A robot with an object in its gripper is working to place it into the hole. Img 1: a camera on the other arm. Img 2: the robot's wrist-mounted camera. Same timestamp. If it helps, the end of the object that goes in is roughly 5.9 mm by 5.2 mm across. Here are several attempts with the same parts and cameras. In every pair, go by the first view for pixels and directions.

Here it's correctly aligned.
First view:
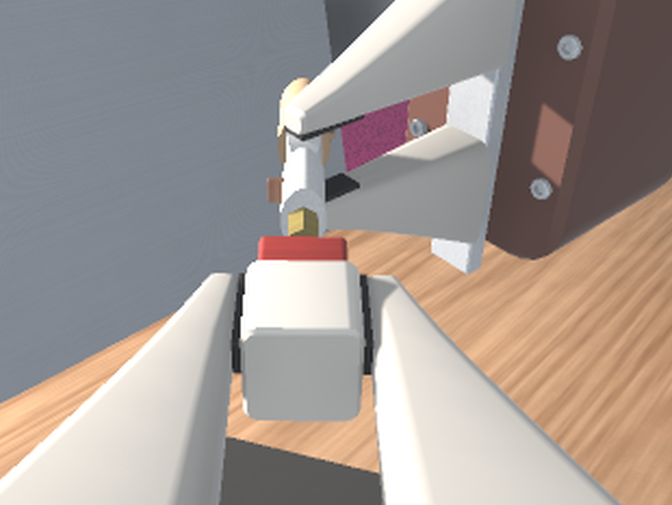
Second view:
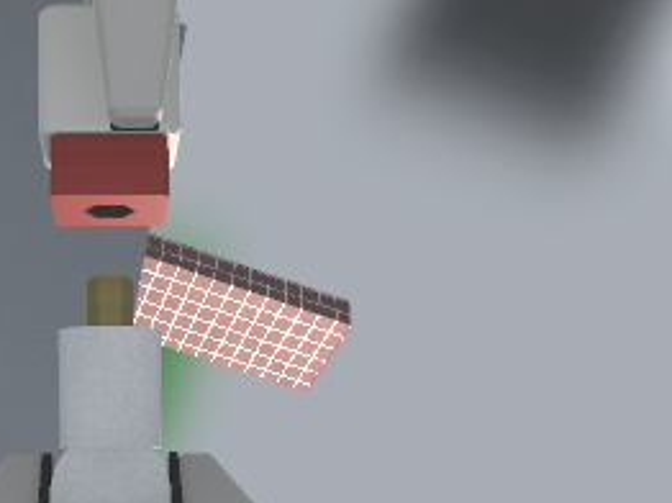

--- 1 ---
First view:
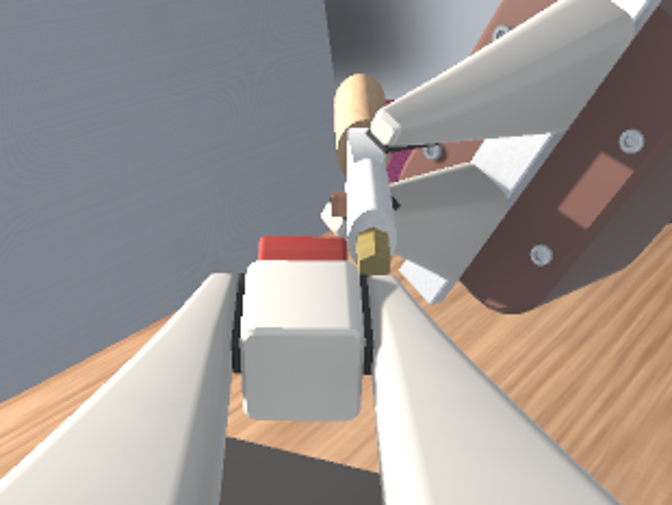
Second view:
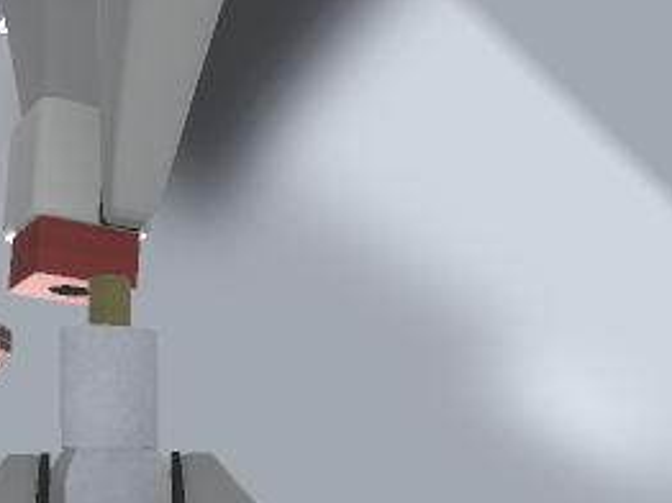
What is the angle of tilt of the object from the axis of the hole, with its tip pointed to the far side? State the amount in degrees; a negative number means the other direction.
4
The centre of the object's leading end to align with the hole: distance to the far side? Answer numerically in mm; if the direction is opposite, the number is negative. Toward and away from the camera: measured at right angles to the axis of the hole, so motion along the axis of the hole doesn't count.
0.3
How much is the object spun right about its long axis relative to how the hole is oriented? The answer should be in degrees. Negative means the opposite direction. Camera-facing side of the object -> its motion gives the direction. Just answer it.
-1
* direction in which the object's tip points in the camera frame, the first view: [-0.01, 0.63, -0.78]
